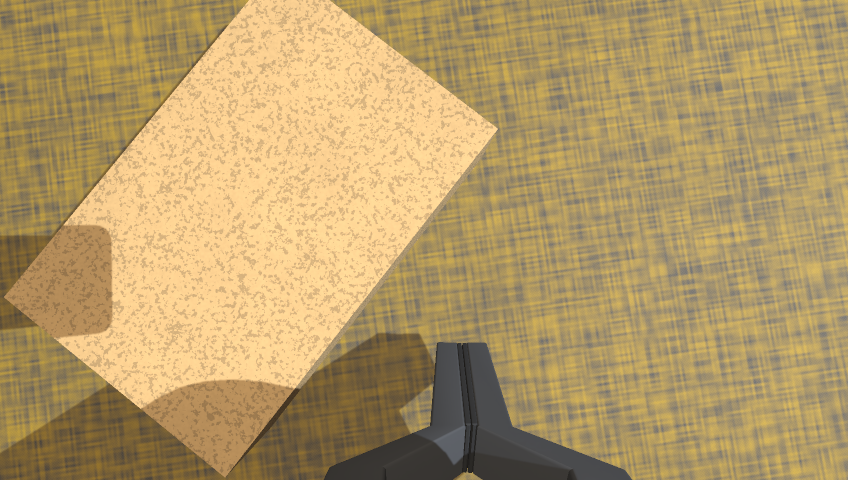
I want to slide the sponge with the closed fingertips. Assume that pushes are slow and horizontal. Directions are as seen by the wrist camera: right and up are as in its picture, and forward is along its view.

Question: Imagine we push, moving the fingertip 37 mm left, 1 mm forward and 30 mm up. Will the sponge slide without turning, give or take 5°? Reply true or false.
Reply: true

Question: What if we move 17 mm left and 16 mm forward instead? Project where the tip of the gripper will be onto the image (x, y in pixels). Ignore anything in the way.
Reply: (398, 349)
